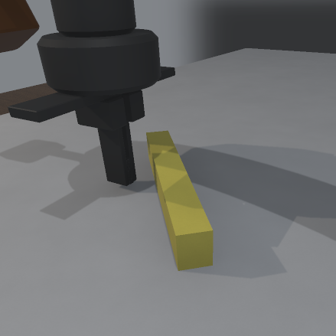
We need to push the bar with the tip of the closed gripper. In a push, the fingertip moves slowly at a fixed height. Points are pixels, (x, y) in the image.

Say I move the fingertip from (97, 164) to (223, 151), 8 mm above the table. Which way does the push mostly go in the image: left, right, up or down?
right

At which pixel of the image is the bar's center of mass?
(171, 183)

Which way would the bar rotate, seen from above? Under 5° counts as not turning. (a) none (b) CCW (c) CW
c
